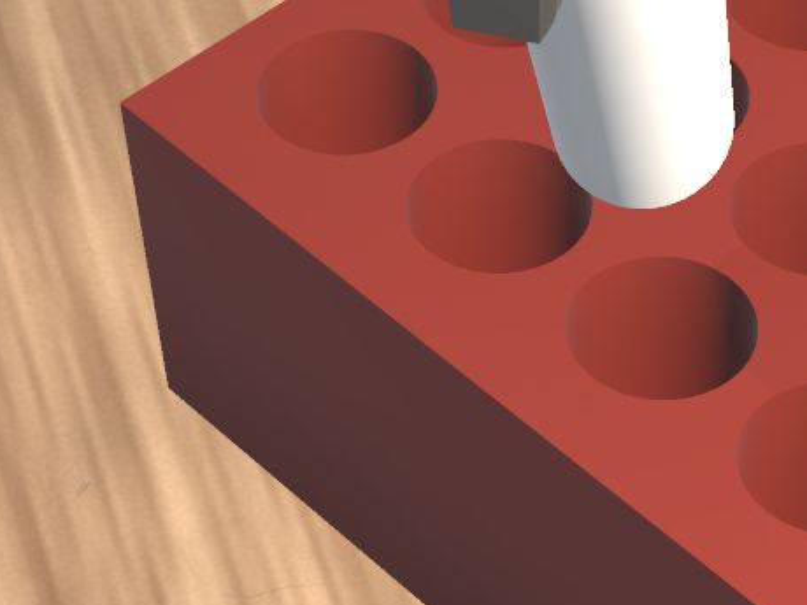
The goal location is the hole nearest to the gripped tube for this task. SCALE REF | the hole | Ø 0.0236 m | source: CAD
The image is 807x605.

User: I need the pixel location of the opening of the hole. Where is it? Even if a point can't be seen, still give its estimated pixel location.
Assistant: (661, 326)
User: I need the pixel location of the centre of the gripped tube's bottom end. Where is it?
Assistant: (643, 124)
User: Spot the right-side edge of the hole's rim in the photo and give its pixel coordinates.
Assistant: (758, 329)
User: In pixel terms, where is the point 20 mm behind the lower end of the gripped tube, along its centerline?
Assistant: (632, 63)
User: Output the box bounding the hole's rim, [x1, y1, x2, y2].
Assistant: [566, 256, 757, 399]
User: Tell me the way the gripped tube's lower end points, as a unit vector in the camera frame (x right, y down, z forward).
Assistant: [0.05, 0.19, 0.98]
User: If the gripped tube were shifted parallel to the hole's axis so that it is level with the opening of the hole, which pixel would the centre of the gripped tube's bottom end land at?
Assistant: (638, 320)
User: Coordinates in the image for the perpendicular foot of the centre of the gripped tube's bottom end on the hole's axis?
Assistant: (668, 130)
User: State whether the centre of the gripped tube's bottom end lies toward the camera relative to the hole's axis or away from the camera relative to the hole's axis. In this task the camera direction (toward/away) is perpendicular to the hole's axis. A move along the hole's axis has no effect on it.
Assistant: Away
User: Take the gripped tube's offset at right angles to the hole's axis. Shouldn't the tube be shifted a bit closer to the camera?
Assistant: Yes
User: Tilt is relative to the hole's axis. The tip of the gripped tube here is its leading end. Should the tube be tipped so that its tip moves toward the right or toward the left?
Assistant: Its tip should move toward the left.
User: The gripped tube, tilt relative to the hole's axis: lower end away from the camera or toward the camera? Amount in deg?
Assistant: 27 degrees away
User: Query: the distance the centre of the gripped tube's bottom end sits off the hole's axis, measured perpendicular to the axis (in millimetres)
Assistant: 3
